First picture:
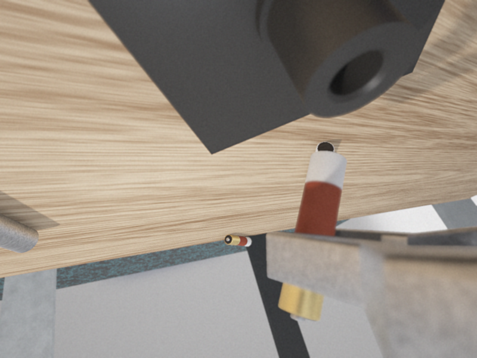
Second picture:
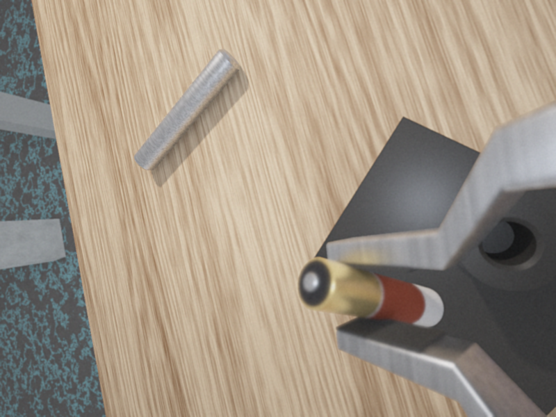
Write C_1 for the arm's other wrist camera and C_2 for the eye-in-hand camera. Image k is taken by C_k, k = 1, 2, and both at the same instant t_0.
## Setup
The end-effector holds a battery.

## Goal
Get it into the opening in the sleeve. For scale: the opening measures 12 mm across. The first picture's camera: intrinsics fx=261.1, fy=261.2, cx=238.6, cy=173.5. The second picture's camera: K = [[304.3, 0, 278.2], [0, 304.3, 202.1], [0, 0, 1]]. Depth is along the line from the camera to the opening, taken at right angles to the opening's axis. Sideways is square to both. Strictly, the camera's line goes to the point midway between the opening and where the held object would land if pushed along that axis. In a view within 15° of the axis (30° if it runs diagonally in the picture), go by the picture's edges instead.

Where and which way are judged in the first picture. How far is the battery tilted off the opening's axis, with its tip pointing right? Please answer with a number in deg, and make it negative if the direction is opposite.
31

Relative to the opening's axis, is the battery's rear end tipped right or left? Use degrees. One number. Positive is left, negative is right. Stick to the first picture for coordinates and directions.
31

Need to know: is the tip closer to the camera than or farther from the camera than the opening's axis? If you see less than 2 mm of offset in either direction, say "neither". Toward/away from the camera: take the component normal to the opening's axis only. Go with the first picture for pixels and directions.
farther

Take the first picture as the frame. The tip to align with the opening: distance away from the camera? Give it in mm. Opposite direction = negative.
-22.7
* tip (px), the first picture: (328, 158)
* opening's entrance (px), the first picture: (358, 78)
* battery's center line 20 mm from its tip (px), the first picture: (316, 221)
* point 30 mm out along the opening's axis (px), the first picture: (445, 203)
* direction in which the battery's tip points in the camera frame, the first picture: [0.28, -0.91, 0.31]
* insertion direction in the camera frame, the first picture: [-0.28, -0.85, 0.44]
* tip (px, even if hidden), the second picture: (424, 306)
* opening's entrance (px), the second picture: (509, 244)
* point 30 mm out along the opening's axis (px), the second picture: (552, 264)
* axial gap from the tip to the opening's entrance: 3.8 mm
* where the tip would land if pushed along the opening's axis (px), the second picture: (424, 302)
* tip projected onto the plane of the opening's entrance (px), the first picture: (323, 148)

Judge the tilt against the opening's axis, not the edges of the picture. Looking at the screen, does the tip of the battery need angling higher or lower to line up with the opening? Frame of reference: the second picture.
Higher
